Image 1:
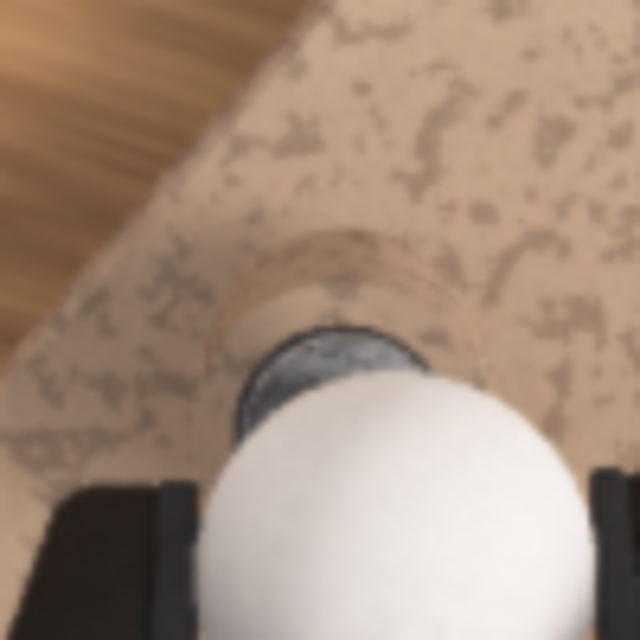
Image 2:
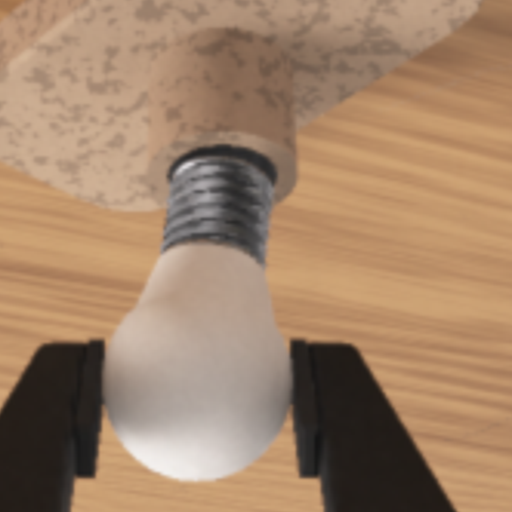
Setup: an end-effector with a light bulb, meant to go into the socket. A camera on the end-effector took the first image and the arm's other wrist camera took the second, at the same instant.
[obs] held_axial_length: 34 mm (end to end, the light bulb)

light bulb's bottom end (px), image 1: (341, 430)
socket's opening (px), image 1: (342, 431)
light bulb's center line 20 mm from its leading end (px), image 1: (384, 544)
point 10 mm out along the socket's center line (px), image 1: (340, 483)
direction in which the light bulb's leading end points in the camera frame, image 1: [-0.12, -0.09, 0.99]
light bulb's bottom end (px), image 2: (222, 184)
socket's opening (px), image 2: (222, 176)
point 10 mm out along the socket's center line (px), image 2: (223, 252)
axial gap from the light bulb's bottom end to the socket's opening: 0.8 mm
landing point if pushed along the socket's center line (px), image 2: (222, 178)
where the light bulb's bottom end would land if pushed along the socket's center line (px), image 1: (341, 426)
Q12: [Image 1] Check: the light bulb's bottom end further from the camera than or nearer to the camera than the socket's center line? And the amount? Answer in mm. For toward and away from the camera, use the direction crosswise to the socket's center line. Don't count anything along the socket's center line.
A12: 0.3 mm nearer
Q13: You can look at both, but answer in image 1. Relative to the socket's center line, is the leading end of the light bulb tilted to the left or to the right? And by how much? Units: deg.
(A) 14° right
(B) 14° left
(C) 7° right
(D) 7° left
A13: D
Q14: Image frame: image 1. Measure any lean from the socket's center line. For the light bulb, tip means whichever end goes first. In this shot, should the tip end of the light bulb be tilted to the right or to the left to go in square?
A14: It should be tilted to the right.
